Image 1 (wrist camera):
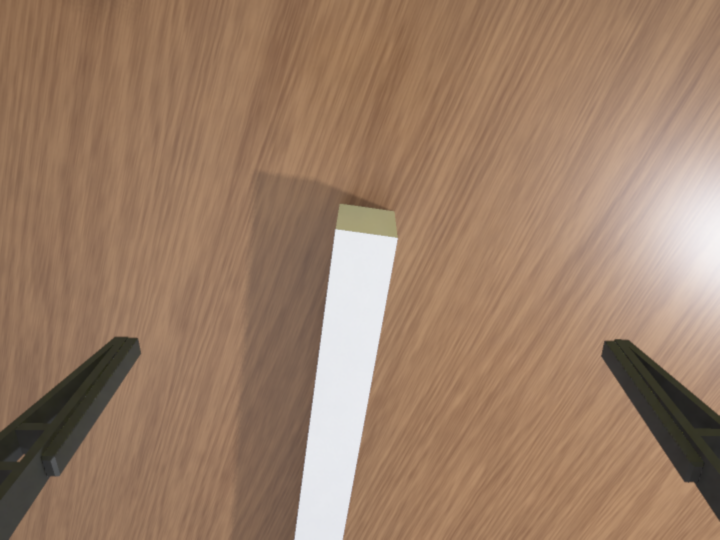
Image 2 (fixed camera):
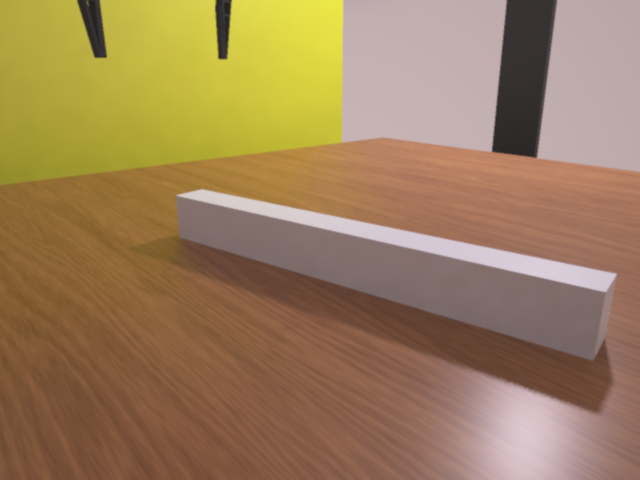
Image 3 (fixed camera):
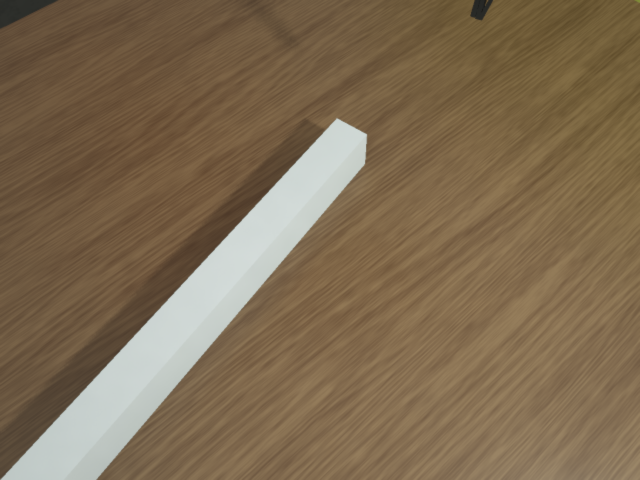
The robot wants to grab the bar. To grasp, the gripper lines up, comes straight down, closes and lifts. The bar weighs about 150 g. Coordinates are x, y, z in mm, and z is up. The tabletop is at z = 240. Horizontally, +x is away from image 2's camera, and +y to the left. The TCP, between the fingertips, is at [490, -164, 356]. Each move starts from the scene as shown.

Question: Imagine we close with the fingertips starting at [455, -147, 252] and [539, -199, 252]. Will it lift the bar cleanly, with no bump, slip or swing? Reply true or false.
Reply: false

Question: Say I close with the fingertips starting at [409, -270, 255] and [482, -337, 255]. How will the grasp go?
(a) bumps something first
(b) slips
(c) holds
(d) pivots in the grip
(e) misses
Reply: a

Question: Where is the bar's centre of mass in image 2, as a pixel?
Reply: [342, 251]
